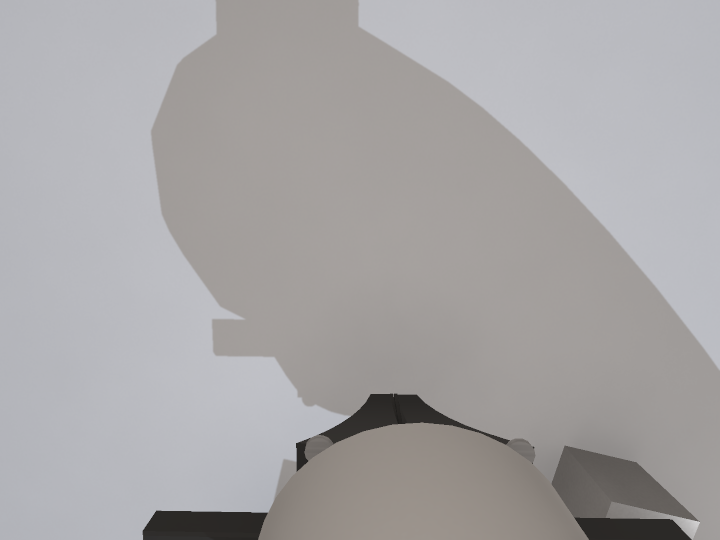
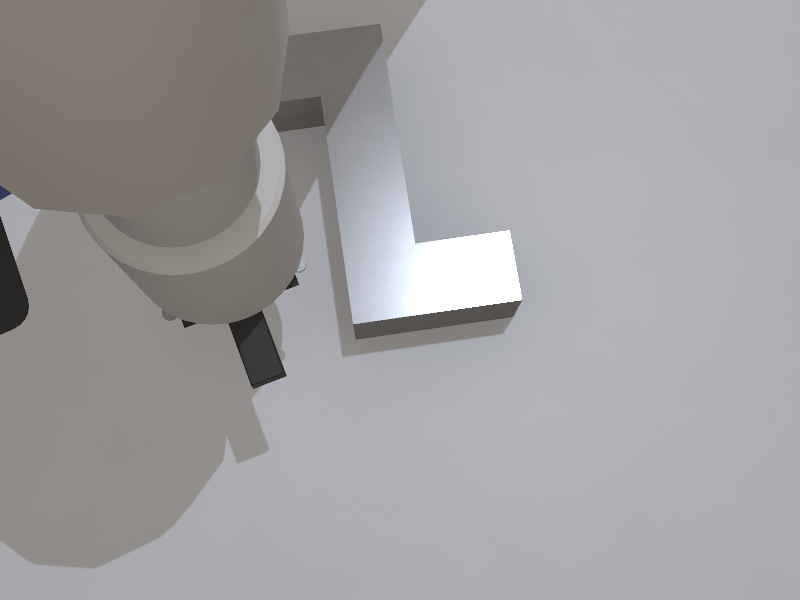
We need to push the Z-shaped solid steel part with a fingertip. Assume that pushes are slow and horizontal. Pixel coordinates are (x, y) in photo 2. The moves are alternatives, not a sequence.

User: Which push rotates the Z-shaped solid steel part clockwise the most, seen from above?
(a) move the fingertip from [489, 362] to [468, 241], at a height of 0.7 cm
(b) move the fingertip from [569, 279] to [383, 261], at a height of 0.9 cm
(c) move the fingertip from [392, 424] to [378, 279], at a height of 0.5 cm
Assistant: (b)

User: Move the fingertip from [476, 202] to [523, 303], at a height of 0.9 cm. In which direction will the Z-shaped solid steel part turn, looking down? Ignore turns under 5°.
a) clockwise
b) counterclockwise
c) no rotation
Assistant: a

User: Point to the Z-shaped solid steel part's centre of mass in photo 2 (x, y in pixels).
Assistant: [367, 181]

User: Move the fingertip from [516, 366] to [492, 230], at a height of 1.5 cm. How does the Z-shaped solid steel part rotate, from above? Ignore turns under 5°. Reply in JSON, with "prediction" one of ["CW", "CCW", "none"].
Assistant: {"prediction": "CCW"}

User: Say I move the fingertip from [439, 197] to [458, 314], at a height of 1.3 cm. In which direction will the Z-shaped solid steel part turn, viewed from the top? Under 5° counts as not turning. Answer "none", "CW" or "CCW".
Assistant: CW

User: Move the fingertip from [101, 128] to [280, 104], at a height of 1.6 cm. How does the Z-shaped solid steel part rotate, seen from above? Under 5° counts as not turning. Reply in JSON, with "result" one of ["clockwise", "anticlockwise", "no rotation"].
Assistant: {"result": "clockwise"}

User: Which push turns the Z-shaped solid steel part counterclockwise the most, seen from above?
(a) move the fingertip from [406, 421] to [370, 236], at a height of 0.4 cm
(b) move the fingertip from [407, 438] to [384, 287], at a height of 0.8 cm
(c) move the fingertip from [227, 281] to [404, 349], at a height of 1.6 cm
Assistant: (c)
